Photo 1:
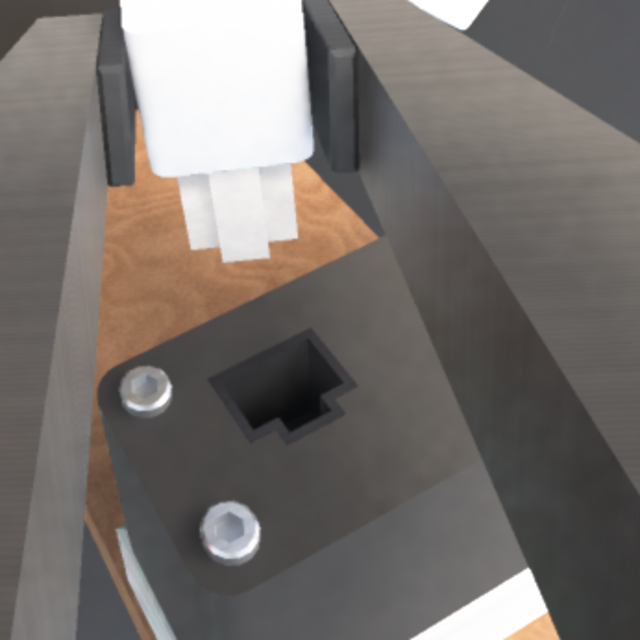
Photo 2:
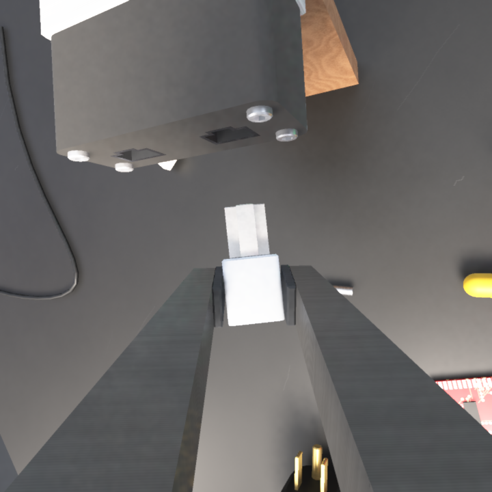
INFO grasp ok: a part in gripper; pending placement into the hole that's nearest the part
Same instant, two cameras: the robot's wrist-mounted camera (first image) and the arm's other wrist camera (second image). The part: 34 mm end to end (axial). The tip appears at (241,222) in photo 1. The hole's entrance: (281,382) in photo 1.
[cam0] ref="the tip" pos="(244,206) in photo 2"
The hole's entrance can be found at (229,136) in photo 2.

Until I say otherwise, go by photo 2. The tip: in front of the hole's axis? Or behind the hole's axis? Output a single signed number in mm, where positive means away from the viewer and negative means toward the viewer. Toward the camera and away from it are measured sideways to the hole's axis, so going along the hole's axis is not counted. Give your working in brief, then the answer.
Photo 2: tip at (244,206), hole at (229,136)
Photo 1: tip at (241,222), hole at (281,382)
Let g be the gap along the axis, d the offset away from photo 2's camera, and s the offset to the right in photo 2
s ≈ 2.9 mm
In photo 2 it looks 20.5 mm out along the axis: 0.95 g + 0.3 d = 20.5
In photo 1 it looks 16.8 mm out along the axis: 0.57 g + 0.82 d - 0.07 s = 16.8
Solving: g = 19.3 mm, d = 7.3 mm
Final answer: 7.3
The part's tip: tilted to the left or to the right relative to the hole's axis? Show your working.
Tip at (244,206)
30 mm back along its center line: (254,307)
If it were straight, that would be at (250,307)
The difference has a component of 4.6 px to the right
At about 3.37 px/mm, that's 4.6 / 3.37 = 1.4 mm
Its tail end leans asin(1.4 / 30) = 3° that way, so its tip points to the left
Final answer: left
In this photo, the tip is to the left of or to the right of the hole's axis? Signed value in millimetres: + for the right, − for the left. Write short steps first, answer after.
Tip at (244,206), hole at (229,136)
Gap along the axis ≈ 19.1 mm
Pushed straight in, it lands at (240,143)
Its miss has a component of 10.2 px to the right
Scale that way ≈ 3.45 px/mm
Offset = 10.2 / 3.45 = 3.0 mm
Final answer: 3.0
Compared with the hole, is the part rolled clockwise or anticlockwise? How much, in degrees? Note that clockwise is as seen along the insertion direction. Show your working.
Across its tip, its midline runs from (225,208) to (263,204)
Matched to the hole, that would run from (227,209) to (262,203)
So it's rolled about 26° clockwise
Final answer: clockwise, 26 degrees
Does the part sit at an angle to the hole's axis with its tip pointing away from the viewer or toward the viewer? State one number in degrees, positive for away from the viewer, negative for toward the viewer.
1
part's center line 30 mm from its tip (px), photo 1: (210,8)
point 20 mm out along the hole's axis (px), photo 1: (275,268)
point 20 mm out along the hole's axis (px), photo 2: (234,207)
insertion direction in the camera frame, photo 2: [-0.06, -1.00, 0.02]
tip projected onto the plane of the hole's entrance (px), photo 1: (249,330)
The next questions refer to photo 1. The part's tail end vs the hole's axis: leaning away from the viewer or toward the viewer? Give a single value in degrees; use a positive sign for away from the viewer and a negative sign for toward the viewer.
-1
